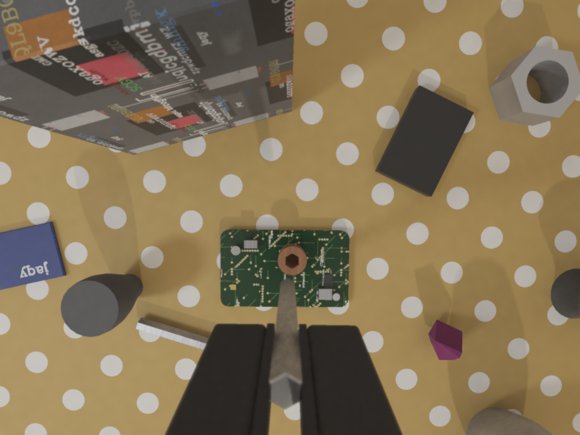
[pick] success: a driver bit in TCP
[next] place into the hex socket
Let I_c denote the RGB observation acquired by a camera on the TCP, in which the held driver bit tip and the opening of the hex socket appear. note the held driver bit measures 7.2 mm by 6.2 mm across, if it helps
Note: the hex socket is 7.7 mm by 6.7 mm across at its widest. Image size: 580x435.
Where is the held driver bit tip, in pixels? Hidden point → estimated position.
[287, 285]
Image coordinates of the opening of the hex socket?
[292, 260]
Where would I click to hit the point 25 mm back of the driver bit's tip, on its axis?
[287, 302]
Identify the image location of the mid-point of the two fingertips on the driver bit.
[286, 342]
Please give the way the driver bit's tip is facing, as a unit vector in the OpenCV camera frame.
[-0.01, -0.02, 1.00]
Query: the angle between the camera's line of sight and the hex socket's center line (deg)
11.4
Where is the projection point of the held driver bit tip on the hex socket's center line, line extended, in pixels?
[292, 269]
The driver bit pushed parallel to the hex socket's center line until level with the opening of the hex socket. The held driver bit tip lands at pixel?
[287, 274]
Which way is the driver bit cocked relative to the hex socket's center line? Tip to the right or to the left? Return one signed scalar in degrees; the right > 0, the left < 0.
0.0
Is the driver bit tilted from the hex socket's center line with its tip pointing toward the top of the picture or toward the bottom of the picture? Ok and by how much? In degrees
2.0° down
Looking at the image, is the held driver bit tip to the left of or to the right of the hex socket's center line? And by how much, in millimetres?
2 mm left
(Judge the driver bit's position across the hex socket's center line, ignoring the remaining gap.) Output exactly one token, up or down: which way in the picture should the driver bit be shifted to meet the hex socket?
up
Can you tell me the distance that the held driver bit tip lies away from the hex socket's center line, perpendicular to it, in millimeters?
8
